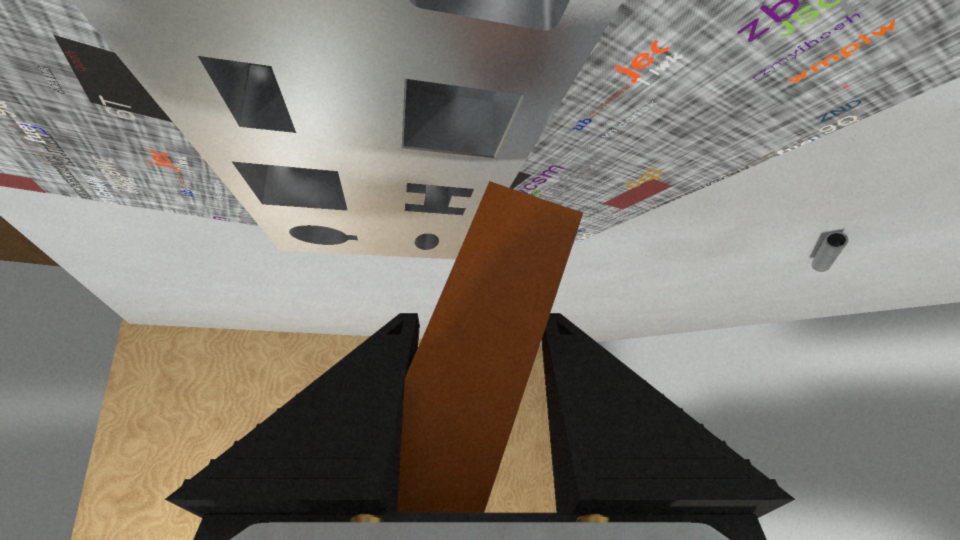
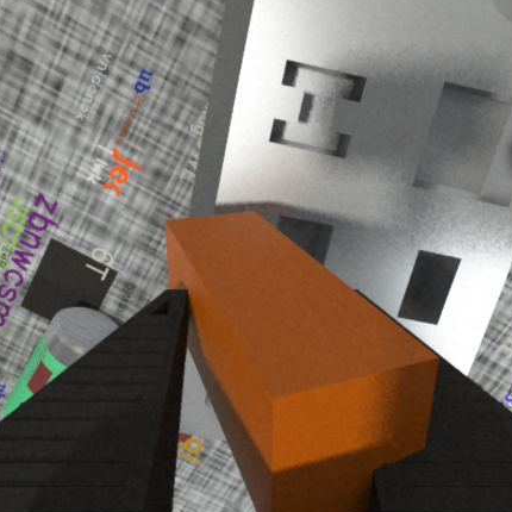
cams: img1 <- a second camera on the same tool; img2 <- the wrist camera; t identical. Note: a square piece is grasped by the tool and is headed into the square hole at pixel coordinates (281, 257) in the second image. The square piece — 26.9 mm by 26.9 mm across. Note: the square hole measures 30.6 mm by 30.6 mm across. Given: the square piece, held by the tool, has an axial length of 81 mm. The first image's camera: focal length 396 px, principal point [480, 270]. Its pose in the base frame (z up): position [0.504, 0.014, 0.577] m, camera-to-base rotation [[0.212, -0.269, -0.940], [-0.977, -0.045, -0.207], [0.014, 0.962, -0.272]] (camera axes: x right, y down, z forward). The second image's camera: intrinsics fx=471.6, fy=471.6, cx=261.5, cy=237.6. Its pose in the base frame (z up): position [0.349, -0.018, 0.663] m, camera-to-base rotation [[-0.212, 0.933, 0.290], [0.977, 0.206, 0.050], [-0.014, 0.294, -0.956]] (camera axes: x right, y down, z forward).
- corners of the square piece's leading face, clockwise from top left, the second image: [164, 220], [254, 211], [253, 291], [170, 305]
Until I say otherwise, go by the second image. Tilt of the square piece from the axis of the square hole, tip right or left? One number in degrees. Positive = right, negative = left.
-22
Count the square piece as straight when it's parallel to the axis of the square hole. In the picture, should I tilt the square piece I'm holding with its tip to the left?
No
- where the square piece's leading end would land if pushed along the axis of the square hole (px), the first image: [525, 141]
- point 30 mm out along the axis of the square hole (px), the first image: [456, 217]
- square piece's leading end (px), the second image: [212, 258]
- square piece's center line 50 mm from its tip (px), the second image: [275, 344]
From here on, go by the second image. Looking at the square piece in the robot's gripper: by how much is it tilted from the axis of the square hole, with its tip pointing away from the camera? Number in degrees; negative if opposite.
0
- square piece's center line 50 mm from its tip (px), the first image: [469, 378]
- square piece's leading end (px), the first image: [529, 218]
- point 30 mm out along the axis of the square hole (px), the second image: [283, 291]
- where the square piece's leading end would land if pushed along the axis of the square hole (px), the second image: [220, 232]
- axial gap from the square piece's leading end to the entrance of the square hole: 26.7 mm
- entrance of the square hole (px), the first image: [456, 124]
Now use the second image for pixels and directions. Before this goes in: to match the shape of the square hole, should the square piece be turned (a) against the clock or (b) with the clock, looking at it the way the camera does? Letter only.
b
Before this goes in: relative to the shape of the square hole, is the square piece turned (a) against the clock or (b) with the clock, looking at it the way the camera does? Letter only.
a
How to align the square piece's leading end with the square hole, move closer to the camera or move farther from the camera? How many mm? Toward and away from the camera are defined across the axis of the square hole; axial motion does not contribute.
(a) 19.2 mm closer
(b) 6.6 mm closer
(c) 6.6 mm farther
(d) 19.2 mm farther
c
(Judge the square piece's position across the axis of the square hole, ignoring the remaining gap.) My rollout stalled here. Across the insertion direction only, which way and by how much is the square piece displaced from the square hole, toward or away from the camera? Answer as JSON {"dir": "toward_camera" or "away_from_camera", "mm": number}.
{"dir": "toward_camera", "mm": 6.6}
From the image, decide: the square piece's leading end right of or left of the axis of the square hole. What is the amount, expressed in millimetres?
left, 22.4 mm
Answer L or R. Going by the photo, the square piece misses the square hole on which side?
L
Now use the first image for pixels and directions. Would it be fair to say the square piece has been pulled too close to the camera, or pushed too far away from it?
pushed
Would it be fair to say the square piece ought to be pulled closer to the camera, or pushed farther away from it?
pulled
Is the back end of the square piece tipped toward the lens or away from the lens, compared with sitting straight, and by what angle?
Toward the lens, 4°
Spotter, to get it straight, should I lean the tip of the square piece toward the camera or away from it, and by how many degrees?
Toward the camera, 4°
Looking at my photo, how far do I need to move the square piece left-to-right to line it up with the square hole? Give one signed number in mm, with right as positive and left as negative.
-21.1 mm
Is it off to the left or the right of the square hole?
right
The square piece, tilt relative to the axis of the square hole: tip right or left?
right
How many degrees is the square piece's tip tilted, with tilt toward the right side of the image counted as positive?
22°
